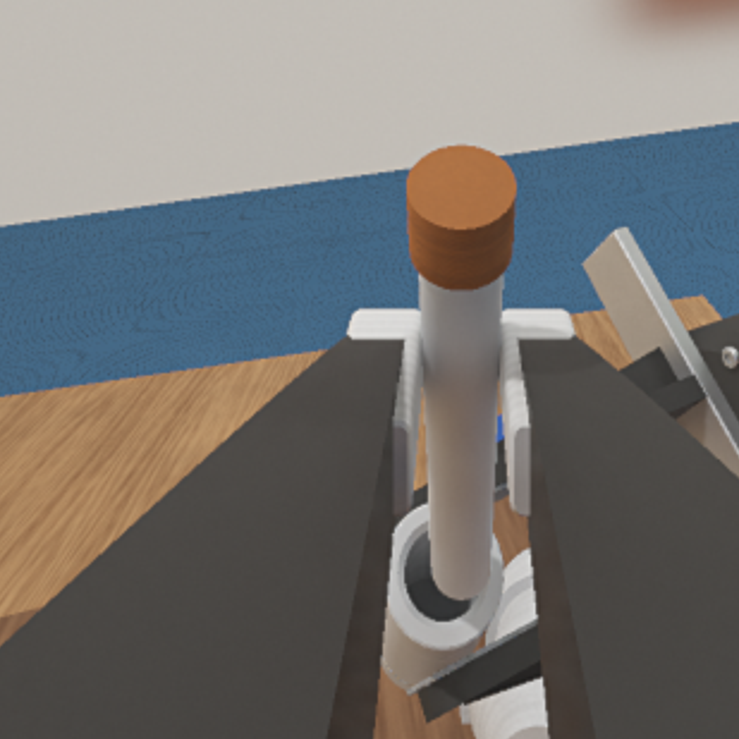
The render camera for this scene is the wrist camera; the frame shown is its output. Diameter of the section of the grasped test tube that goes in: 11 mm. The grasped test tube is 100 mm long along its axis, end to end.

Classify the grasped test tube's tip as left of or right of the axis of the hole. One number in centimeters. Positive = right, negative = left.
0.29
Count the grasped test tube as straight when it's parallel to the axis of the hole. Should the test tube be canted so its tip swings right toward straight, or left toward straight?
Left
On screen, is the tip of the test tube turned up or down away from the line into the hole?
down
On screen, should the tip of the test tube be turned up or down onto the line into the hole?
up
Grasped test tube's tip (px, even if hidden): x=461, y=566
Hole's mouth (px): x=443, y=571
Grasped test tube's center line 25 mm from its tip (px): x=461, y=497
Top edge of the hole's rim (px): x=444, y=525
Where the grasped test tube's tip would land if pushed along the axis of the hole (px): x=459, y=571
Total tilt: 12°
